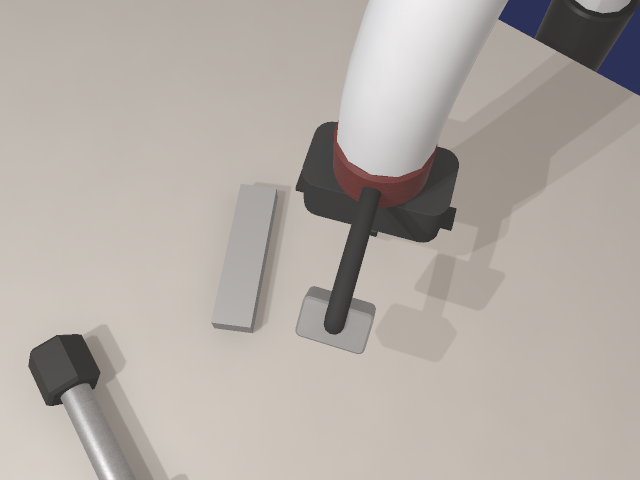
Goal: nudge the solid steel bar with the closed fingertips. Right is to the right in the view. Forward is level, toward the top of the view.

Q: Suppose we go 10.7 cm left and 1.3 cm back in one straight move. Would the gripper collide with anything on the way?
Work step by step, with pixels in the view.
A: Path of the gripper's tip: (370, 226) to (253, 240)
Height above the table: 2.7 cm to 2.7 cm
Nothing is in the way.
Answer: No
